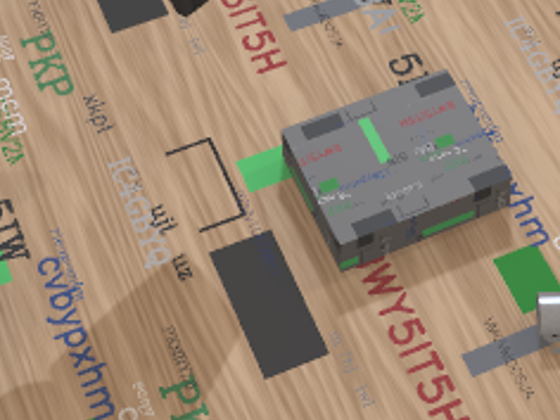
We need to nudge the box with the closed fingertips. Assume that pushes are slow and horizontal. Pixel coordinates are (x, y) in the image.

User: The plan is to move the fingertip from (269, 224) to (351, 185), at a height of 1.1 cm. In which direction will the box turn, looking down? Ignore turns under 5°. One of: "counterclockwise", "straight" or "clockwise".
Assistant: straight
